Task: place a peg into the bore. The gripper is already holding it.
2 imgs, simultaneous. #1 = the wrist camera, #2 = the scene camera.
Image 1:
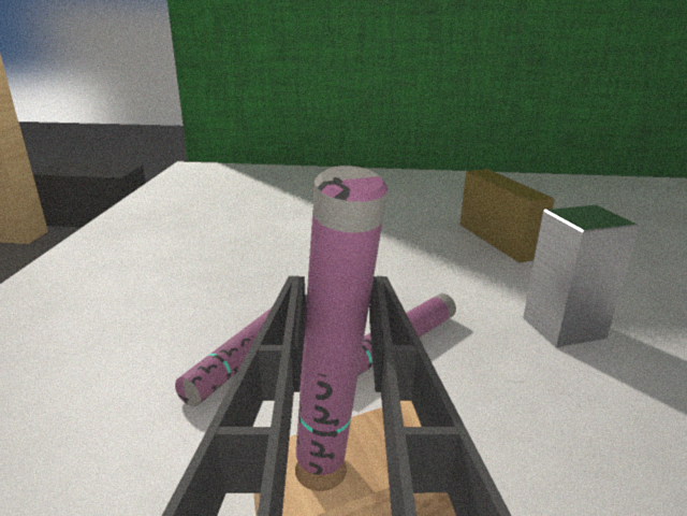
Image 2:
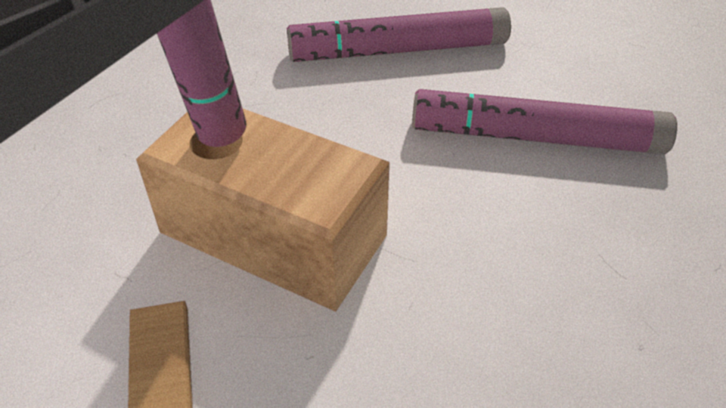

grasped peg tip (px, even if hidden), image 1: [320, 455]
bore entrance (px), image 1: [320, 469]
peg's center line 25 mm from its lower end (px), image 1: [326, 399]
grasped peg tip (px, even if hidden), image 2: [222, 129]
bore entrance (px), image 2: [216, 141]
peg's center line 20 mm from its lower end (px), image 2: [205, 81]
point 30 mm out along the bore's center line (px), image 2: [198, 55]
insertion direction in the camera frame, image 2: [0.00, 0.68, 0.73]
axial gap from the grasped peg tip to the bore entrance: 3.0 mm
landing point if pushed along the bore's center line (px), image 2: [223, 136]
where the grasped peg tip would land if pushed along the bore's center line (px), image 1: [320, 462]
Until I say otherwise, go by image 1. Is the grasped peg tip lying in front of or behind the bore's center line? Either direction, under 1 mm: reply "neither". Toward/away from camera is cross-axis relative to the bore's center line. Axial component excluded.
behind
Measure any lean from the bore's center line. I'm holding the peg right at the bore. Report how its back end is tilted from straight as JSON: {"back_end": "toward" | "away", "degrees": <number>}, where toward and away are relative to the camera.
{"back_end": "toward", "degrees": 8}
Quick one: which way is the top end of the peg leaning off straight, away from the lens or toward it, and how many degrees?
Toward the lens, 8°
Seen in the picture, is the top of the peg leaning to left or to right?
right
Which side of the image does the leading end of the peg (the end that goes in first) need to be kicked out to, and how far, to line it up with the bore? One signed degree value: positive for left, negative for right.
-5°
